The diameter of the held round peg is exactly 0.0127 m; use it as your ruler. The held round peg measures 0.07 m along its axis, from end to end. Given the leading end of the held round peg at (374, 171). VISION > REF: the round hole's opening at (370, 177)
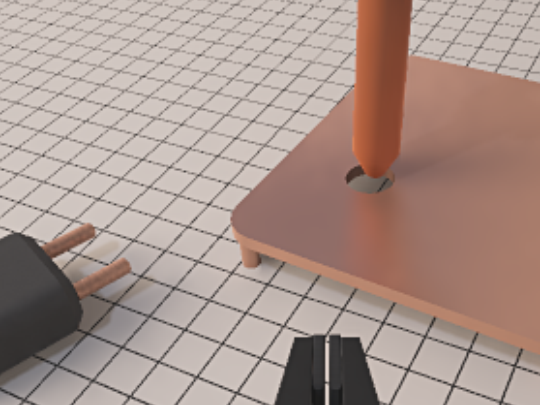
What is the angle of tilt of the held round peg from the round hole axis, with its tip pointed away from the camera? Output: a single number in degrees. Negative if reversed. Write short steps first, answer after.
If it were straight, the held round peg would be seen about 53° from end-on
It's seen about 51° from end-on
Its back end leans 53 - 51 = 2° closer to the camera, so its tip points farther from the camera
=> 2
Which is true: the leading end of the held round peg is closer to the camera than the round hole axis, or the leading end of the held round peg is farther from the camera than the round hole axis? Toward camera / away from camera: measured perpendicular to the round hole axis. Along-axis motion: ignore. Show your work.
Tip at (374, 171), round hole at (370, 177)
Gap along the axis ≈ 0.3 mm
Pushed straight in, it lands at (374, 172)
Its miss has a component of 5.0 px farther from the camera
Scale that way ≈ 2.23 px/mm
Offset = 5.0 / 2.23 = 2.2 mm
=> Farther
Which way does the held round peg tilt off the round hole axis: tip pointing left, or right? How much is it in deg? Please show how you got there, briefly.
Tip at (374, 171)
30 mm back along its center line: (380, 77)
If it were straight, that would be at (372, 75)
The difference has a component of 7.9 px right
At about 4.03 px/mm, that's 7.9 / 4.03 = 2.0 mm
Its back end leans asin(2.0 / 30) = 4° that way, so its tip points left
=> 4° left
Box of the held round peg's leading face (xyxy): [365, 165, 384, 177]
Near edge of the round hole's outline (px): (370, 193)
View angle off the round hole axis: 53°
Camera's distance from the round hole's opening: 21.5 cm
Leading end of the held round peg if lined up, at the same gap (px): (370, 176)
